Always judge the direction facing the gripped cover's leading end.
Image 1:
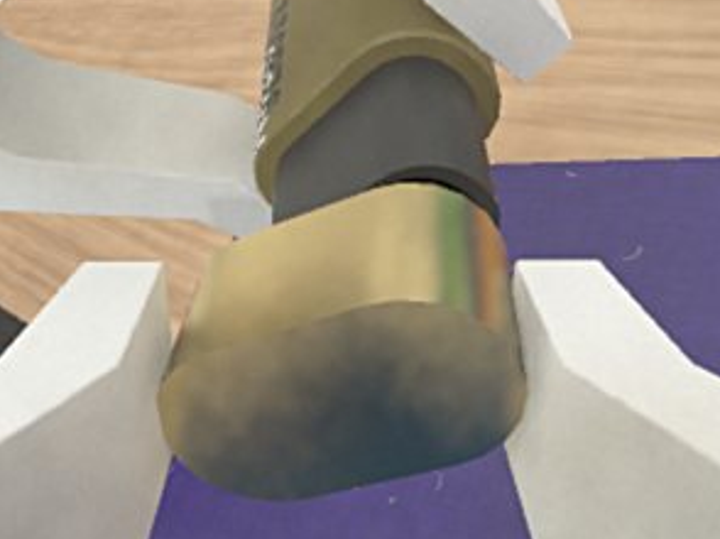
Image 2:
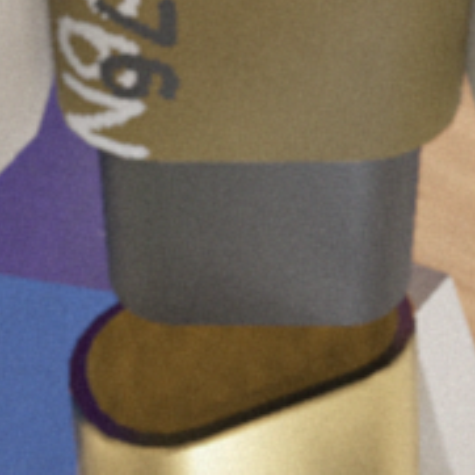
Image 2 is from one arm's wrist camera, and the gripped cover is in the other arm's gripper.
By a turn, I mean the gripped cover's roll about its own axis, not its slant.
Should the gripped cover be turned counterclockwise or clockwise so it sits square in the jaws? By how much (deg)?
25 degrees counterclockwise
